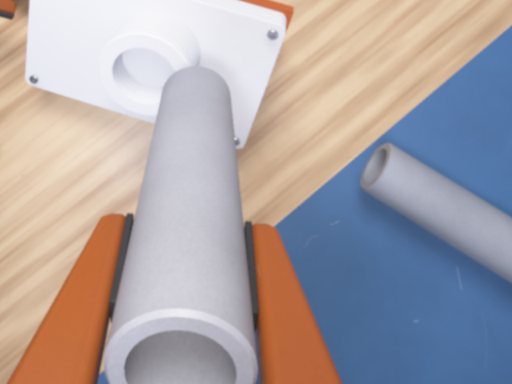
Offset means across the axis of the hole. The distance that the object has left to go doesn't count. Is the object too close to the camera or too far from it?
Too close
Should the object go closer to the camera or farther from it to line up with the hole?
Farther
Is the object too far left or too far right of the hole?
right
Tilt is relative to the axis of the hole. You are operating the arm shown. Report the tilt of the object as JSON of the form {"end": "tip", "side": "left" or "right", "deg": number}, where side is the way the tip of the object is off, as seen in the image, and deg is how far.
{"end": "tip", "side": "left", "deg": 5}
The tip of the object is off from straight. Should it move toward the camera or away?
toward
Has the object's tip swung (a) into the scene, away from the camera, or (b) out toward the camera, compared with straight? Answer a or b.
a
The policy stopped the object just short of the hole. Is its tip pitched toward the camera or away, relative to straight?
Its tip is pitched away from the camera.
